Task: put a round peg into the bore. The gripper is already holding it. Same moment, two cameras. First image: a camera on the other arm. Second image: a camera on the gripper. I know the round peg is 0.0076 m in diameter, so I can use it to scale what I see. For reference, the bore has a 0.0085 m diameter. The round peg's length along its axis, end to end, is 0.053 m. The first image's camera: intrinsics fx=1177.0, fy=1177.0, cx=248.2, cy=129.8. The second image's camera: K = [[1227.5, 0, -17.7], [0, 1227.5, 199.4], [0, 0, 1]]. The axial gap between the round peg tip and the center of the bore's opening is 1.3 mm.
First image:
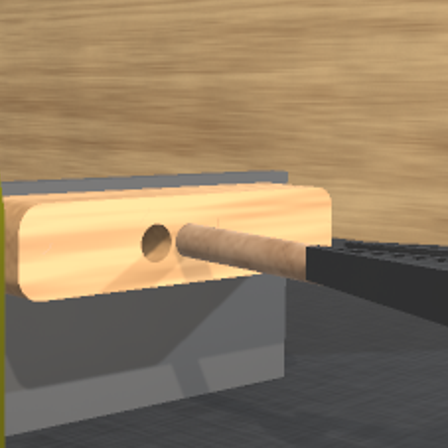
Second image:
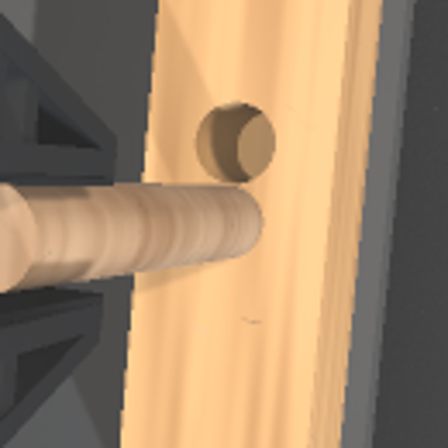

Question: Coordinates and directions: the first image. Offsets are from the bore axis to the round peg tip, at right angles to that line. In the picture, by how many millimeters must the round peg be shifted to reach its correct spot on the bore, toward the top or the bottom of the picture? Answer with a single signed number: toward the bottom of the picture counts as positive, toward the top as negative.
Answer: +1.8 mm

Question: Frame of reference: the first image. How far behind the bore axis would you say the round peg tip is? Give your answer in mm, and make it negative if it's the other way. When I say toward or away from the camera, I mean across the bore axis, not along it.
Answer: 7.9

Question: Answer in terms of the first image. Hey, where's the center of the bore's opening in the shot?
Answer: (156, 243)

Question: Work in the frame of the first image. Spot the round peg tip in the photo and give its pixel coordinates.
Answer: (188, 240)

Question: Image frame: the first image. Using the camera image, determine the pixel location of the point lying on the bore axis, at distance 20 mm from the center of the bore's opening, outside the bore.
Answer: (217, 253)

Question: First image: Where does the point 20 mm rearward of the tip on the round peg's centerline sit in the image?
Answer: (250, 252)

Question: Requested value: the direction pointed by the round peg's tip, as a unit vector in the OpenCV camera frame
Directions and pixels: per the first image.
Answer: [-0.69, -0.06, 0.72]

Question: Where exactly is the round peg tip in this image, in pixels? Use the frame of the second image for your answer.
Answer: (226, 222)

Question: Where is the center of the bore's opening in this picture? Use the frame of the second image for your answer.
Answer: (234, 143)

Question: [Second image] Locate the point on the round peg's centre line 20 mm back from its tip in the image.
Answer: (159, 226)

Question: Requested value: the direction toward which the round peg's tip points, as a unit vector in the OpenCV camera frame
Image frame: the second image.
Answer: [0.47, 0.00, 0.88]

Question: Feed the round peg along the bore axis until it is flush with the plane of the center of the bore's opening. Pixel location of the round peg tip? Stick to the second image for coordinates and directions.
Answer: (230, 221)

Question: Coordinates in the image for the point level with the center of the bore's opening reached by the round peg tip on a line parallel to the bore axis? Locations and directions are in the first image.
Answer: (184, 239)
